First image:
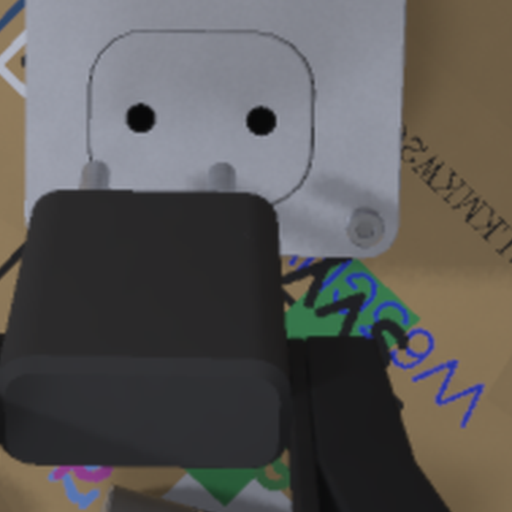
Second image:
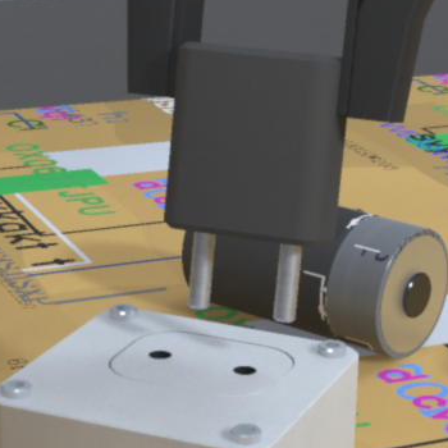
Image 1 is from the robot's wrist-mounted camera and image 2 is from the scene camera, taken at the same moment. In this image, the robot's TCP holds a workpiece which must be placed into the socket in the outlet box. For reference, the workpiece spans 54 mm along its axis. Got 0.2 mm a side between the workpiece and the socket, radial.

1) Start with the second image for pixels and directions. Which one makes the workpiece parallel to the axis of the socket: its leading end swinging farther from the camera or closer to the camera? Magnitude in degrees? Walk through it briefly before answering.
If it were straight, the workpiece would be seen about 69° from end-on
It's seen about 82° from end-on
Its tail end leans 82 - 69 = 13° farther from the camera, so its leading end points closer to the camera
Answer: 13° farther
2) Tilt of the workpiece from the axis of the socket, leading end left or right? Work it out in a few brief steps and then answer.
Leading end at (240, 314)
50 mm back along its center line: (264, 68)
If it were straight, that would be at (246, 73)
The difference has a component of 18.9 px right
At about 5.08 px/mm, that's 18.9 / 5.08 = 3.7 mm
Its tail end leans asin(3.7 / 50) = 4° that way, so its leading end points left
Answer: Left
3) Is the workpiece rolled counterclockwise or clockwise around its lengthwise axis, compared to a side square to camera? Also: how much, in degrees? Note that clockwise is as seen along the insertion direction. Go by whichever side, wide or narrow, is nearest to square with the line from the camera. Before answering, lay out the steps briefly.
Across its leading end, its midline runs from (188, 306) to (293, 322)
Square to the camera, that would run from (184, 308) to (296, 319)
So it's rolled about 21° clockwise
Answer: 21° clockwise
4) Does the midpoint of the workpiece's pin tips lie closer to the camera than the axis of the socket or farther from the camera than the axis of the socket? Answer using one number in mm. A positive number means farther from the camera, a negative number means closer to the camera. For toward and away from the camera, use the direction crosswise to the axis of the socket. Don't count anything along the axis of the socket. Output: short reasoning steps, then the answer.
The second image: leading end at (240, 314), socket at (202, 362)
The first image: leading end at (158, 172), socket at (200, 119)
Let g be the gap along the axis, d the offset away from the second image's camera, and s the offset to the right in the second image
s ≈ 7.7 mm
In the second image it looks 10.0 mm out along the axis: 0.92 g + 0.39 d = 10.0
In the first image it looks 8.3 mm out along the axis: 0.28 g + 0.86 d + 0.43 s = 8.3
Solving: g = 9.8 mm, d = 2.6 mm
Answer: 2.6
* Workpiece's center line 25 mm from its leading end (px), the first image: (152, 271)
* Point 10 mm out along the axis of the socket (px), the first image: (199, 138)
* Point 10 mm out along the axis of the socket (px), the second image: (202, 317)
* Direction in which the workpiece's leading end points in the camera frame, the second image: [-0.10, 0.98, 0.16]
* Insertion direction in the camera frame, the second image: [-0.04, 0.92, 0.38]
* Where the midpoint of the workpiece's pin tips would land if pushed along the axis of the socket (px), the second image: (239, 358)
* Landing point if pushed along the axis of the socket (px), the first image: (162, 152)
